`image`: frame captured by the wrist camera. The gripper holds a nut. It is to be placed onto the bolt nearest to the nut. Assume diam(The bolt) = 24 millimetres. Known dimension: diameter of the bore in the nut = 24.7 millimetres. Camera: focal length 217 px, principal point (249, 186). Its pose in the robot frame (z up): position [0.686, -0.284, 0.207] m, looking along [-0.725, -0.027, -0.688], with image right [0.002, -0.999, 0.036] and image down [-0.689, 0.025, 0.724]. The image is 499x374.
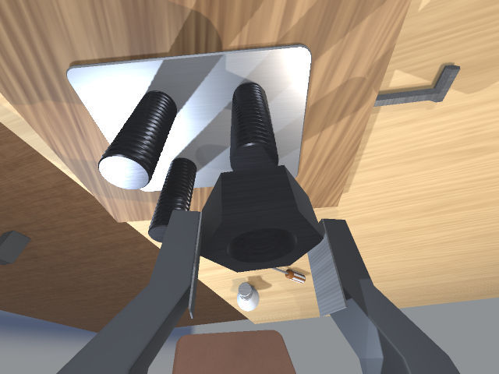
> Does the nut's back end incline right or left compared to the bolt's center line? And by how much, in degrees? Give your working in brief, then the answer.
Leading end at (255, 202)
20 mm back along its center line: (262, 246)
If it were straight, that would be at (258, 246)
The difference has a component of 3.7 px right
At about 2.84 px/mm, that's 3.7 / 2.84 = 1.3 mm
Its back end leans asin(1.3 / 20) = 4° that way, so its leading end points left
Final answer: right, 4 degrees
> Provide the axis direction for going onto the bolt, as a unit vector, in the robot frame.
[0.00, 0.00, -1.00]
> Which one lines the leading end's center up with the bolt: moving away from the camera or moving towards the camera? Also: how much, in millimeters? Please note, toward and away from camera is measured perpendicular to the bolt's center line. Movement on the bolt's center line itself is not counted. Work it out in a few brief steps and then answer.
Leading end at (255, 202), bolt at (254, 163)
Gap along the axis ≈ 21.2 mm
Pushed straight on, it lands at (252, 168)
Its miss has a component of 4.4 px away from the camera
Scale that way ≈ 1.58 px/mm
Offset = 4.4 / 1.58 = 2.8 mm
Final answer: towards, 2.8 mm
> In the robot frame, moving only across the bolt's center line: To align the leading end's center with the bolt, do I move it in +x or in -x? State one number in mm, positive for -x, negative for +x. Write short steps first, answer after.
Move right ≈ 0.9 mm, along [0.07, -1.00, 0.00]
Move away from the camera ≈ -2.8 mm, along [-1.00, -0.07, 0.00]
x: 0.9 × 0.07 + -2.8 × -1.0 = 2.9 mm
Final answer: -2.9
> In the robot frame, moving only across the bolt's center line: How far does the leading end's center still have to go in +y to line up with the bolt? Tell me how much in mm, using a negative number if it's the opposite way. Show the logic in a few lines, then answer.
Move right ≈ 0.9 mm, along [0.07, -1.00, 0.00]
Move away from the camera ≈ -2.8 mm, along [-1.00, -0.07, 0.00]
y: 0.9 × -1.0 + -2.8 × -0.07 = -0.7 mm
Final answer: -0.7
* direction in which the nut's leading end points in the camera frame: [-0.10, -0.73, 0.68]
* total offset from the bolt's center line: 3.0 mm
